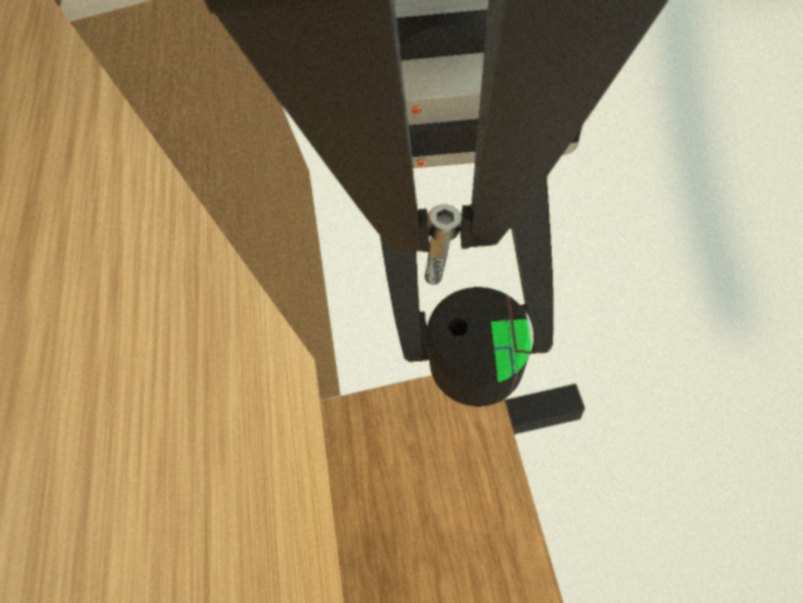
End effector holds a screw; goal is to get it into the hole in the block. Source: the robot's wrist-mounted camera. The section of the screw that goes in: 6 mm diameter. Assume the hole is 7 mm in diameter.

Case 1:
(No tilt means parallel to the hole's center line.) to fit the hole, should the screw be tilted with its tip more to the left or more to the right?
right

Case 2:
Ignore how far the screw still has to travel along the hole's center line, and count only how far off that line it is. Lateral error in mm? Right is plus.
-7.9 mm

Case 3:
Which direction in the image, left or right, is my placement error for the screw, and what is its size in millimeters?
Left, 7.9 mm

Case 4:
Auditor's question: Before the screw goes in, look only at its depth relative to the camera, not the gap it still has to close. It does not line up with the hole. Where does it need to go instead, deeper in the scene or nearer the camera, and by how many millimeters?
Nearer the camera, 5.8 mm

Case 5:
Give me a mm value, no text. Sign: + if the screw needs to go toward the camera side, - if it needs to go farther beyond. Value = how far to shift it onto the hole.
5.8
